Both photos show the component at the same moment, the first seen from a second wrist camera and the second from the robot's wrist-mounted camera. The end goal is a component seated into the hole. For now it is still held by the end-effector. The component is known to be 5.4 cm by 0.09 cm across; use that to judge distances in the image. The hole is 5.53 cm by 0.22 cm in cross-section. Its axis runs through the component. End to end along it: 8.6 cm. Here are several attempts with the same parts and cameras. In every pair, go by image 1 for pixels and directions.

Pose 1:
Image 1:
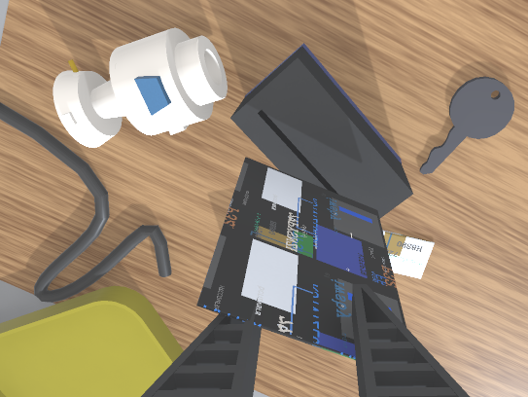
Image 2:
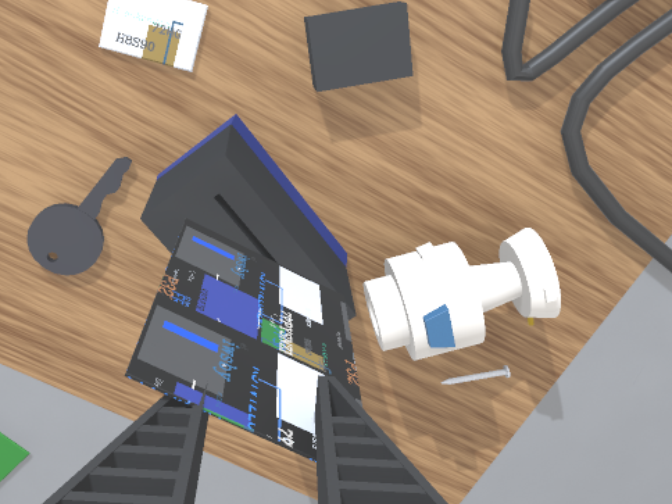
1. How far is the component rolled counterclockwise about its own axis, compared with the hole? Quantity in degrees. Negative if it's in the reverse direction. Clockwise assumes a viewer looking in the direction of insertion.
25.1
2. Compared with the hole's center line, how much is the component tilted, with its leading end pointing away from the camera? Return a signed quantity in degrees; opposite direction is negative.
-2.7
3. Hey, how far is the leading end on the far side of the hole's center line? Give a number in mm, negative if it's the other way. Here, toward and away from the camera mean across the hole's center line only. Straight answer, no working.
4.6
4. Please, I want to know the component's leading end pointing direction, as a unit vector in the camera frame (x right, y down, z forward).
[0.00, -0.44, 0.90]
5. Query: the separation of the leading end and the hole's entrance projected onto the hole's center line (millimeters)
8.8 mm

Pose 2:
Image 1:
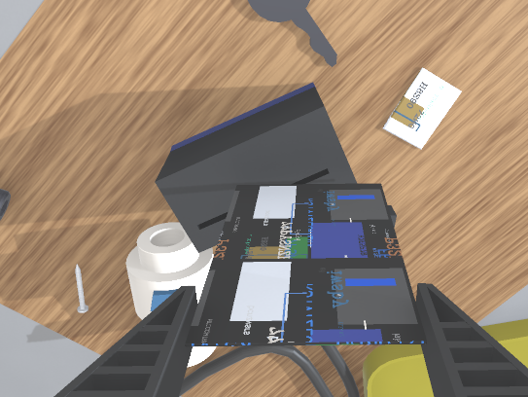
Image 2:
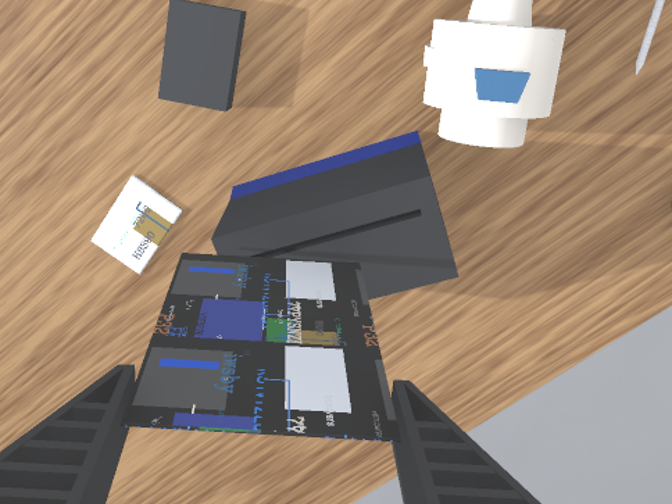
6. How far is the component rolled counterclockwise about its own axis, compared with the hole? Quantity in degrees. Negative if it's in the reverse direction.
-22.4
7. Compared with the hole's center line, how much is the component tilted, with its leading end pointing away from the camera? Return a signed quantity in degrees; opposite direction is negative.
-1.9
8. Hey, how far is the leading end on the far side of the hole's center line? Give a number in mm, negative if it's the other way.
-5.9
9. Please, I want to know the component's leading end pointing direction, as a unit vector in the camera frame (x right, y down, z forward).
[0.00, -0.44, 0.90]
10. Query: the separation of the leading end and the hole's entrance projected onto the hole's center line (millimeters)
4.6 mm

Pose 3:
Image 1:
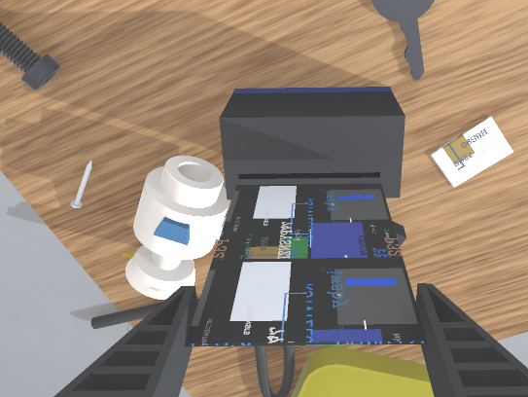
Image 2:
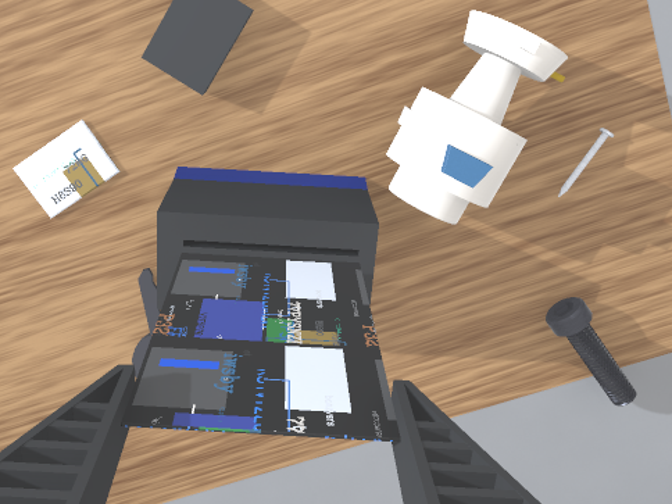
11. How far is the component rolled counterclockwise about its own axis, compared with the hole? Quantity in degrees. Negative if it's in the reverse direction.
0.0
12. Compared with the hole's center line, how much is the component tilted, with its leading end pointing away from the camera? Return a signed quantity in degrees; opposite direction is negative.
0.0
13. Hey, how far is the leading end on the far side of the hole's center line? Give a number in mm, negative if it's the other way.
0.0
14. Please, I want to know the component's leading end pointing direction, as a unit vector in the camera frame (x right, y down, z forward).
[0.00, -0.44, 0.90]
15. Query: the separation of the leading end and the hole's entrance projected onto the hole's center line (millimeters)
8.6 mm

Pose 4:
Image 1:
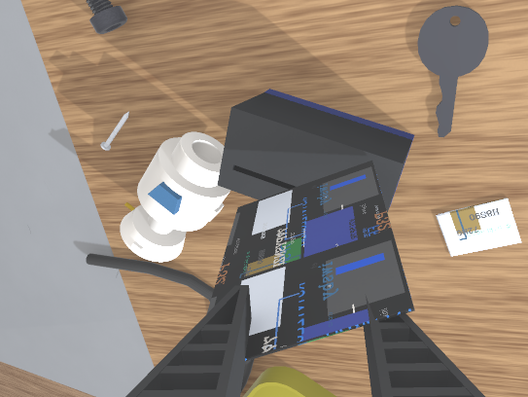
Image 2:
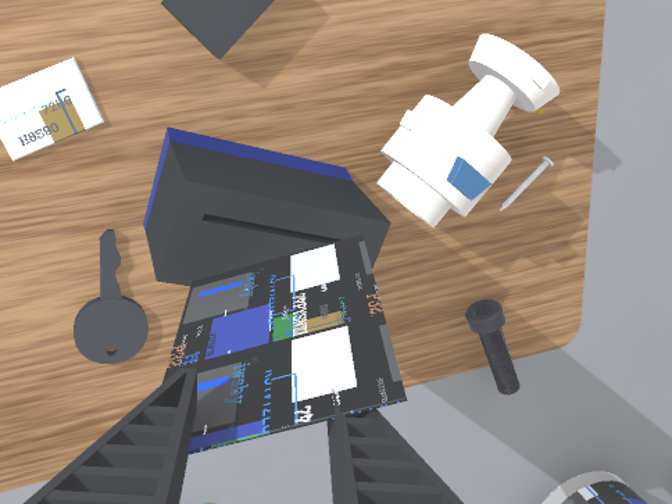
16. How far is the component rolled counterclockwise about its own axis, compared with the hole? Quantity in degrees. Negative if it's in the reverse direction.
34.7
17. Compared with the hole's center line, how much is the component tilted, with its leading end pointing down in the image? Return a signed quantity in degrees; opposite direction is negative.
-4.8
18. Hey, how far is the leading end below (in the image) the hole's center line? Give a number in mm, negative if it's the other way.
-4.9
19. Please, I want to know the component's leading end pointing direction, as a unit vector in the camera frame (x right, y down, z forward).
[0.00, -0.44, 0.90]
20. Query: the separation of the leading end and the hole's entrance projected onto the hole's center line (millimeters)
7.4 mm

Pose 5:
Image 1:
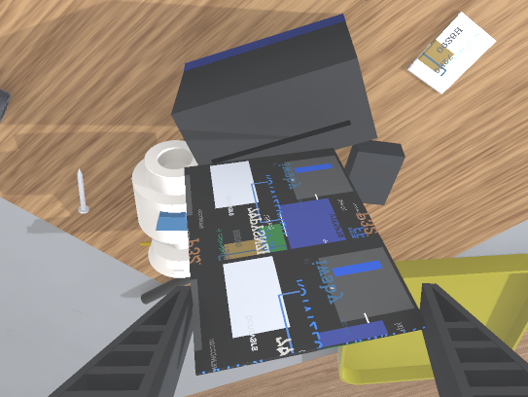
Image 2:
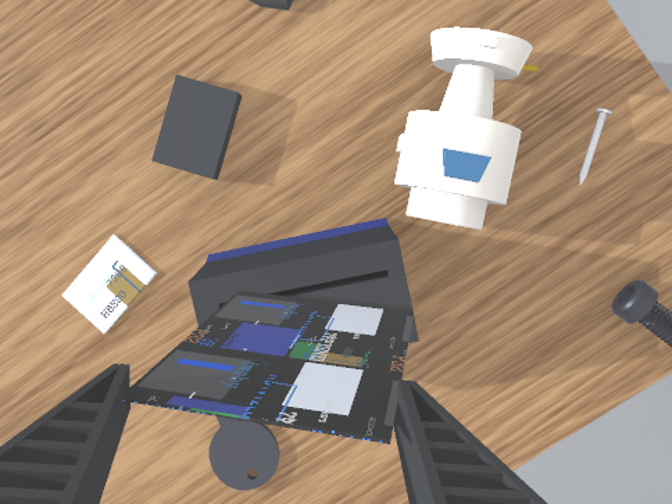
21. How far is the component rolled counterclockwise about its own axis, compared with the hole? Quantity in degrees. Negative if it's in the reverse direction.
-16.1
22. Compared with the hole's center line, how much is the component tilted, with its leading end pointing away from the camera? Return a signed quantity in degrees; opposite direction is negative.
3.6
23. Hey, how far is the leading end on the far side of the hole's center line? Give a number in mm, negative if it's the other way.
-0.4
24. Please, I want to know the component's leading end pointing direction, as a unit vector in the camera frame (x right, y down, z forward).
[-0.23, -0.57, 0.79]
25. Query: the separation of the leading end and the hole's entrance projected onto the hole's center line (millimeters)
10.9 mm
